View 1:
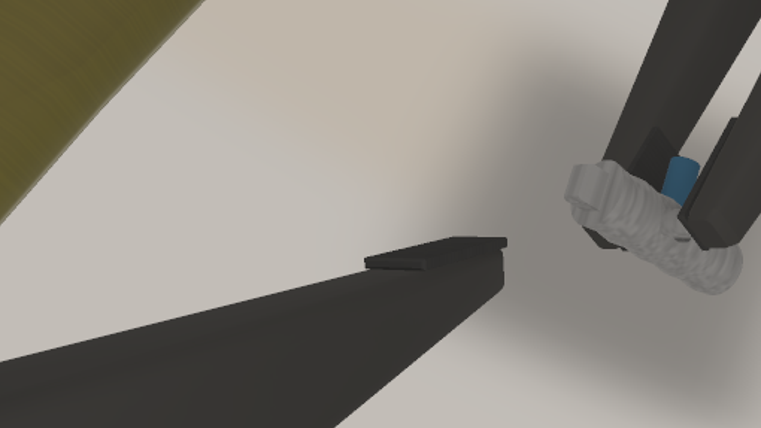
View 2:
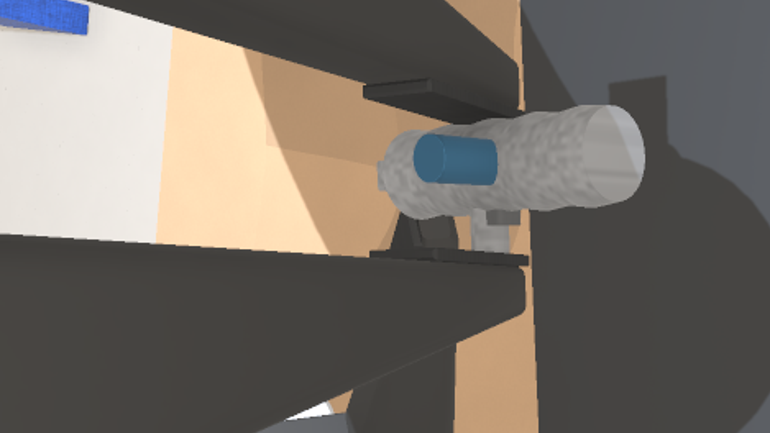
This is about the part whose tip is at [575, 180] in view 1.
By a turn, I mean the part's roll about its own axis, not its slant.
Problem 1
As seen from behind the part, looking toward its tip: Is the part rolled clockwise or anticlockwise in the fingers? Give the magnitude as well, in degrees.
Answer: Anticlockwise, 2 deg

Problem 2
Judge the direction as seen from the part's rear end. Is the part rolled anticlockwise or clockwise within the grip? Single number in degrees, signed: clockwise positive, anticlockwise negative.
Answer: -2
